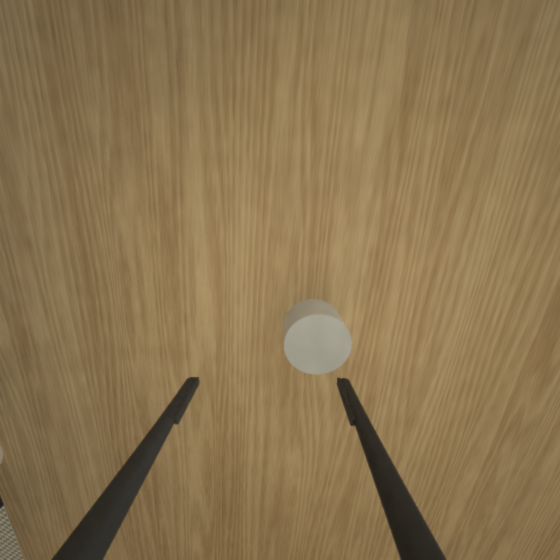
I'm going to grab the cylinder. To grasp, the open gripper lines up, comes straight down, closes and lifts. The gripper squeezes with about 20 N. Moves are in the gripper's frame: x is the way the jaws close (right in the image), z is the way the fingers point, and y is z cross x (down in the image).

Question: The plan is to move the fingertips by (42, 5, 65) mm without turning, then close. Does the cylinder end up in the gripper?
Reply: Yes
